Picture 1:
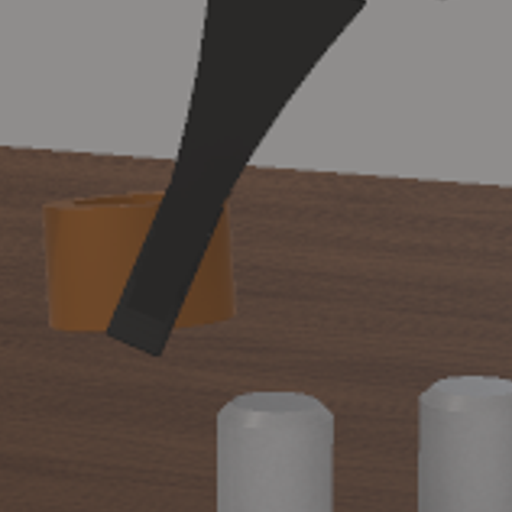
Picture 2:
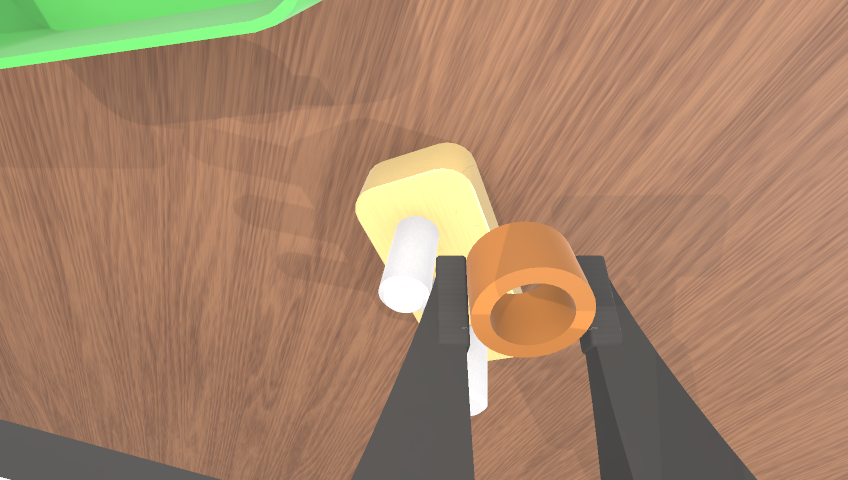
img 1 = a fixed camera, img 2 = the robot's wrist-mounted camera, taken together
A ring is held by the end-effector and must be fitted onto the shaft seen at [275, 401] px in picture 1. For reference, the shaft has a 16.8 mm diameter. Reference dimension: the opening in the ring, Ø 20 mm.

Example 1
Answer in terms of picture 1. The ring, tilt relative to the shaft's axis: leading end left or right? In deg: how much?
right, 4°
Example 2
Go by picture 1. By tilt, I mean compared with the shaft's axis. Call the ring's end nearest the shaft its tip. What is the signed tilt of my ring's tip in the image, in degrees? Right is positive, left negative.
4°
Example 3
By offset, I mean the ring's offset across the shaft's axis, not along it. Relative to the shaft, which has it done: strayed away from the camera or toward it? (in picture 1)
away
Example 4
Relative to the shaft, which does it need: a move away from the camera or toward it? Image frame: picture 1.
toward
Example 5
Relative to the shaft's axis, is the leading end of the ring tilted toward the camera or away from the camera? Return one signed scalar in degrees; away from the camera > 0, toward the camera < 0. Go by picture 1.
-6
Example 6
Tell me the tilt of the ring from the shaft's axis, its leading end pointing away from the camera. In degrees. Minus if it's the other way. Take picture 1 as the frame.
-6
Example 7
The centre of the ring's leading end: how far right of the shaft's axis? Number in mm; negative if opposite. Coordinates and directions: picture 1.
-19.9
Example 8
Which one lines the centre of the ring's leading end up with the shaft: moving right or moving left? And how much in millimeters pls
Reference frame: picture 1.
right, 19.9 mm
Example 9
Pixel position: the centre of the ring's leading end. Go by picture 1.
(142,321)
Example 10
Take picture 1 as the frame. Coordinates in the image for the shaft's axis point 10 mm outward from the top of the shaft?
(275,334)
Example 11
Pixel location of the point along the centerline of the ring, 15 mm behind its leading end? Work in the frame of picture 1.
(136,224)
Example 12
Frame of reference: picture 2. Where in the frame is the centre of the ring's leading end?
(518,266)
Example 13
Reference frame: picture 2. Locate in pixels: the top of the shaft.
(403,299)
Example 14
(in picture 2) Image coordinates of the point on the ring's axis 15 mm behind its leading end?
(529,304)
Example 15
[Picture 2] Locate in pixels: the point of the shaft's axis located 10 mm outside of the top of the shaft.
(397,323)
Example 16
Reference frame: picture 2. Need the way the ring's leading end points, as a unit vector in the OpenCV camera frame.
[0.00, -0.55, 0.84]
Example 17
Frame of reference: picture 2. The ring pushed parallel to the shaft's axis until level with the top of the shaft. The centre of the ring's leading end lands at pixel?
(517,255)
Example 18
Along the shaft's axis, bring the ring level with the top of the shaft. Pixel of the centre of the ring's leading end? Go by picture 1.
(142,349)
